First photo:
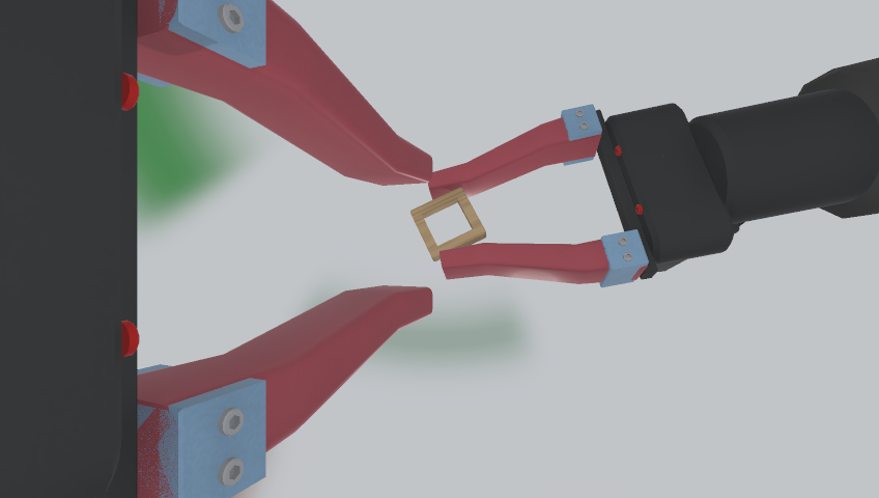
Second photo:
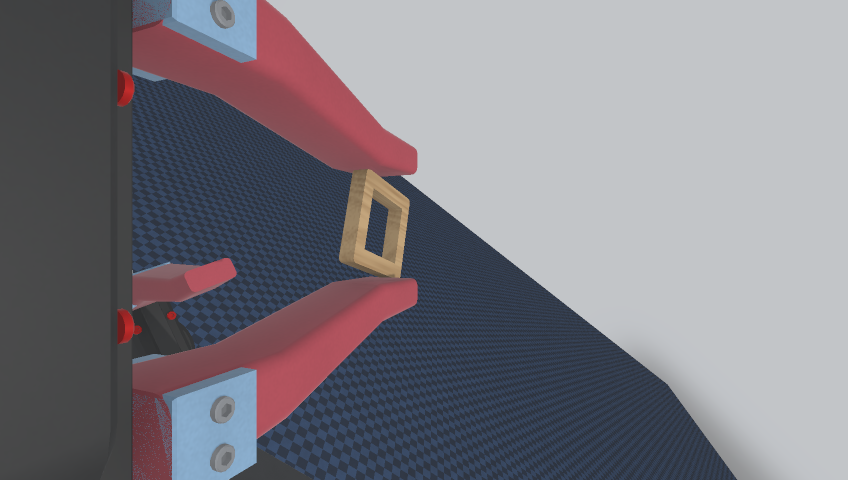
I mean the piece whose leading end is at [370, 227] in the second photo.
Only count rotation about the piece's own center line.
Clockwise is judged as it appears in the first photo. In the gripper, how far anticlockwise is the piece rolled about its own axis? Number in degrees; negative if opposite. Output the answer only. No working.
+15

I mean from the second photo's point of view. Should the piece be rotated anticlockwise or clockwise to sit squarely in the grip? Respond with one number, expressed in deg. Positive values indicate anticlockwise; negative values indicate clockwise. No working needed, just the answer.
+15
